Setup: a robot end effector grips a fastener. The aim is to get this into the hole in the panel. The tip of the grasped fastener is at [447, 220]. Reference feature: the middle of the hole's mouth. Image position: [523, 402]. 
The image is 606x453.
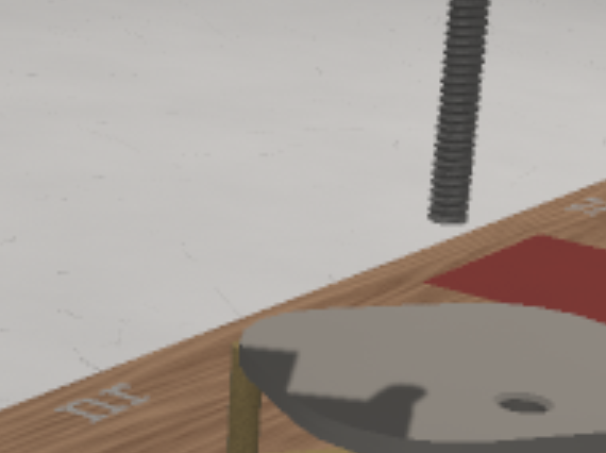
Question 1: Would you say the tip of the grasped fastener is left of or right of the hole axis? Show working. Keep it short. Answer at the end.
Bottom at [447, 220], hole at [523, 402]
Gap along the axis ≈ 22.8 mm
Pushed straight in, it lands at [431, 373]
Its miss has a component of 94.4 px left
Scale that way ≈ 6.88 px/mm
Offset = 94.4 / 6.88 = 13.7 mm
Answer: left
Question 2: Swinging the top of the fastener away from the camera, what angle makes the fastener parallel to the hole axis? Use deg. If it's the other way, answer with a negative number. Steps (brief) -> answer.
If it were straight, the fastener would be seen about 76° from end-on
It's seen about 76° from end-on
Its top leans 76 - 76 = 0°
Answer: 0
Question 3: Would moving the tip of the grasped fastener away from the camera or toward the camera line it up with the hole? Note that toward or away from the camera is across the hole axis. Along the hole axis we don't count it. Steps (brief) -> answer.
Bottom at [447, 220], hole at [523, 402]
Gap along the axis ≈ 22.8 mm
Pushed straight in, it lands at [431, 373]
Its miss has a component of 18.1 px away from the camera
Scale that way ≈ 2.26 px/mm
Offset = 18.1 / 2.26 = 8.0 mm
Answer: toward
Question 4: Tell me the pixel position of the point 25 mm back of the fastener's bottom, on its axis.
[465, 37]
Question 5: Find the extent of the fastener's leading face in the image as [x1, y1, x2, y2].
[427, 214, 467, 225]
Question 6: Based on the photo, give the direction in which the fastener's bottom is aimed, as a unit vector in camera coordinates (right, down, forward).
[-0.11, 0.89, 0.45]
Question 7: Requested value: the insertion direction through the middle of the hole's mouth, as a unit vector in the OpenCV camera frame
[-0.11, 0.89, 0.45]
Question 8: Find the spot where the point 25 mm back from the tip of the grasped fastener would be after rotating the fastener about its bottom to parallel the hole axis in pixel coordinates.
[465, 37]
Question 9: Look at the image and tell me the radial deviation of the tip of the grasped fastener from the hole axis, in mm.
15.9 mm
